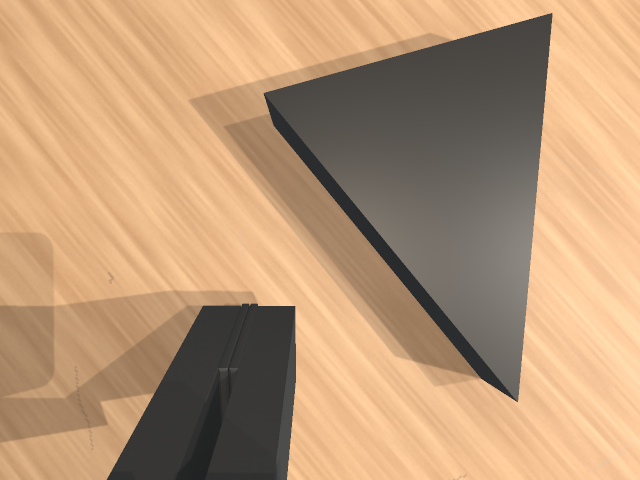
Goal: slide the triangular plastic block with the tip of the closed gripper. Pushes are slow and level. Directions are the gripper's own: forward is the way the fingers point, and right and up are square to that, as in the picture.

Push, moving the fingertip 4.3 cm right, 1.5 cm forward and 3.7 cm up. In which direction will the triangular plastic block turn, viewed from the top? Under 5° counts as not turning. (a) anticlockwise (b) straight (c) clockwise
b
